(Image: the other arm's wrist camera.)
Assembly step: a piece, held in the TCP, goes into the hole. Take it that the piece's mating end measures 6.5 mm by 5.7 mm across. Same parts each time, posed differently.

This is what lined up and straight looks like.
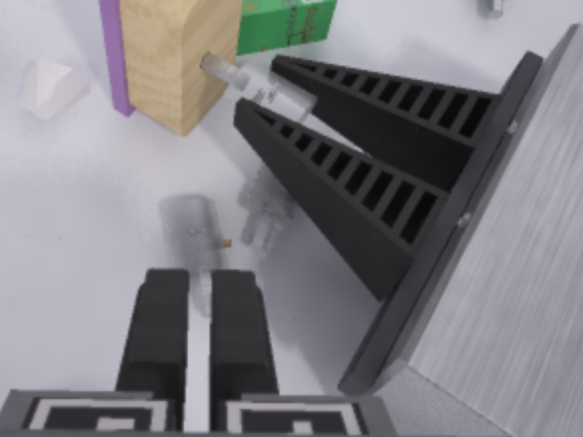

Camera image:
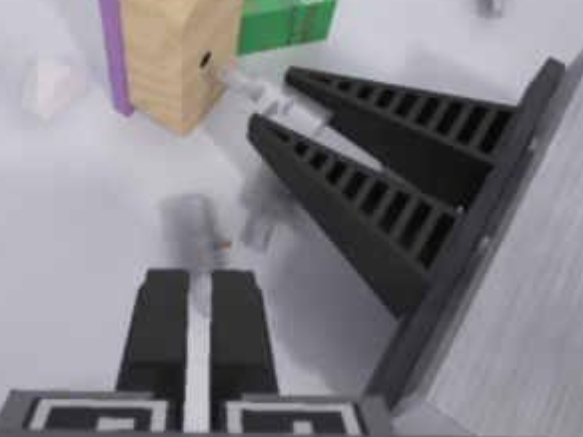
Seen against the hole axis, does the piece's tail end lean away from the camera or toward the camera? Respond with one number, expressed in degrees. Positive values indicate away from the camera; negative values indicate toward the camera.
-1

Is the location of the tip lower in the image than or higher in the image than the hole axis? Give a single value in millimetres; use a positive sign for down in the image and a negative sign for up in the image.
0
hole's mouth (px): (205, 59)
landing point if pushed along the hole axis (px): (203, 60)
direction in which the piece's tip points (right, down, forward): [-0.80, -0.52, 0.30]

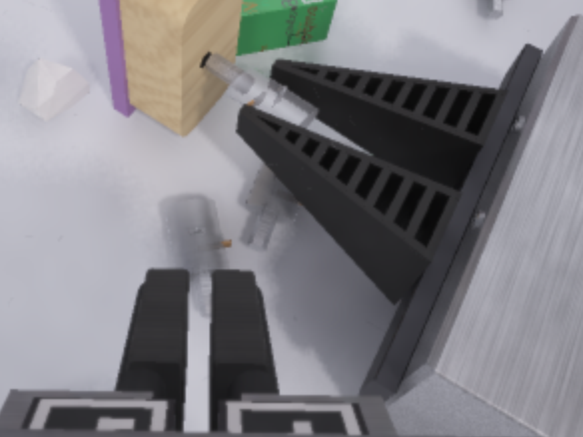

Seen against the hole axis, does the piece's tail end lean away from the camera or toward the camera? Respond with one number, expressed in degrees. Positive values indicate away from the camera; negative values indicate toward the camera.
-2

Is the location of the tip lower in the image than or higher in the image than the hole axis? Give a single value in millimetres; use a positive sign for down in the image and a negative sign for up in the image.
-1
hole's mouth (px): (205, 59)
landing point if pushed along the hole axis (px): (205, 57)
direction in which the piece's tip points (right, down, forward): [-0.78, -0.54, 0.31]

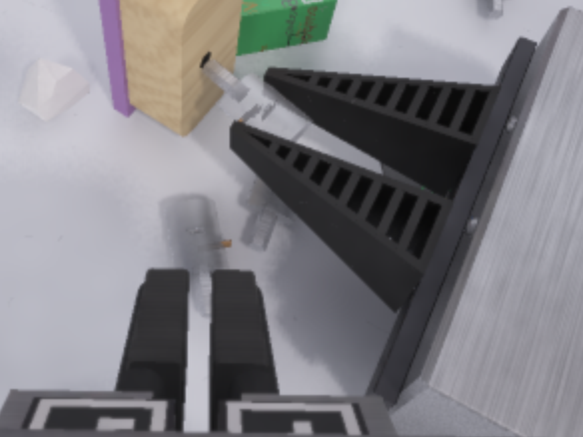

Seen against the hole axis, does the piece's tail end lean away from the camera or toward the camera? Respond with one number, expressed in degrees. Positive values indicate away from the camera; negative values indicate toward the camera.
-1

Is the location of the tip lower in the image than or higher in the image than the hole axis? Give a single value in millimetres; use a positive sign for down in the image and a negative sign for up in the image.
+1
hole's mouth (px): (205, 59)
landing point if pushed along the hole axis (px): (203, 62)
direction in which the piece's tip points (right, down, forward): [-0.73, -0.62, 0.29]

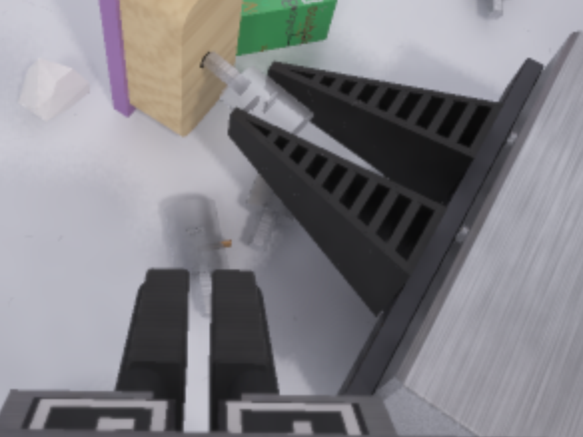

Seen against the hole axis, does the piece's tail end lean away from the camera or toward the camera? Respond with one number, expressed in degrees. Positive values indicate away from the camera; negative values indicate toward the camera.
-2

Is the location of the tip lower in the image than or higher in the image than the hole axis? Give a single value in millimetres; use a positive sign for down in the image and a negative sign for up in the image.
-1
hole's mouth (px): (205, 59)
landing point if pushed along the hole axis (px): (205, 56)
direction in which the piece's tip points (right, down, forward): [-0.72, -0.62, 0.30]

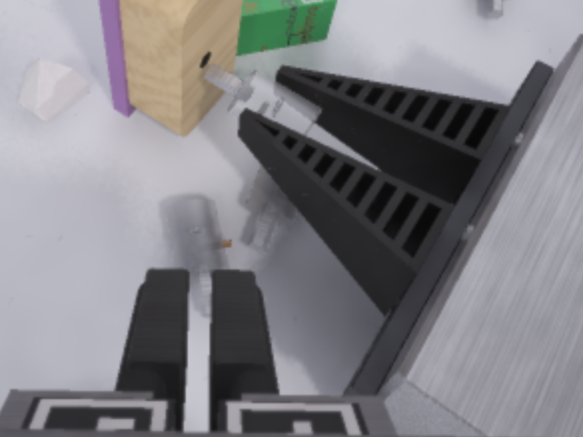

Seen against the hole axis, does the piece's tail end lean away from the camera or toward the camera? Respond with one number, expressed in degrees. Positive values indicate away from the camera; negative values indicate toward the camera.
+3

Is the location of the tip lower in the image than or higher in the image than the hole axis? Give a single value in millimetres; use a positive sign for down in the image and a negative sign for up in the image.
+3
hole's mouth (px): (205, 59)
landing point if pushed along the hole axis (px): (201, 66)
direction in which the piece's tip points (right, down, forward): [-0.83, -0.50, 0.22]

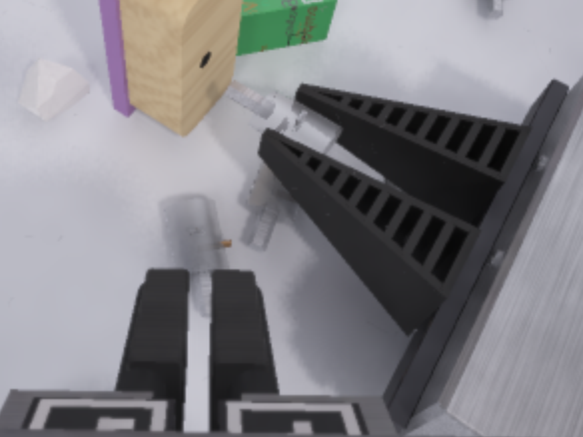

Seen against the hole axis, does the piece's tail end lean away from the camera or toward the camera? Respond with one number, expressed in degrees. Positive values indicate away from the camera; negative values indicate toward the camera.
-2

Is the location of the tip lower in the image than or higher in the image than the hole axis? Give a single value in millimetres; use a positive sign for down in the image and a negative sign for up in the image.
+4
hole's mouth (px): (205, 59)
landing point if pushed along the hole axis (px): (202, 71)
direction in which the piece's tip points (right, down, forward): [-0.81, -0.49, 0.31]

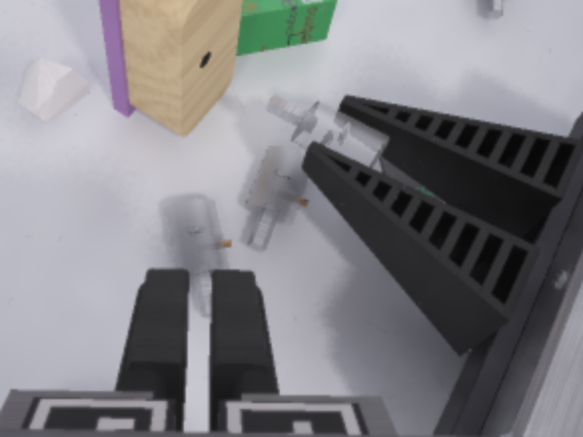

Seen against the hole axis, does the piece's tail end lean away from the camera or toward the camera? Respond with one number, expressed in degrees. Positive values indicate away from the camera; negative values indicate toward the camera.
-5

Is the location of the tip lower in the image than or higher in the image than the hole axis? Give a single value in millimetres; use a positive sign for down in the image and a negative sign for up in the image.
+1
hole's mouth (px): (205, 59)
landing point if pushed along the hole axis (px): (205, 64)
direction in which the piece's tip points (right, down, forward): [-0.82, -0.45, 0.36]
